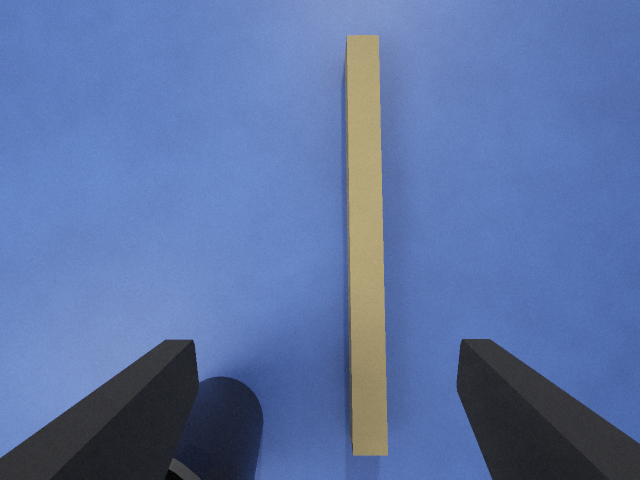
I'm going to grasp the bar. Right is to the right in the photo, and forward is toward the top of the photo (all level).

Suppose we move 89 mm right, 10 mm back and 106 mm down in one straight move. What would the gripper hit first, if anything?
Nothing

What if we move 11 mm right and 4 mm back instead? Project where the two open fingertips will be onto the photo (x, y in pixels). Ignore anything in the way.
(238, 381) and (501, 381)

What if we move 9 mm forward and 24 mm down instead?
(223, 316) and (431, 315)

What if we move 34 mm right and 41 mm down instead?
(327, 336) and (513, 336)

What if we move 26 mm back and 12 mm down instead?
(208, 446) and (446, 447)

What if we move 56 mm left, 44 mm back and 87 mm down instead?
(141, 411) and (281, 411)

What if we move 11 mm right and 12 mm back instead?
(236, 409) and (501, 410)
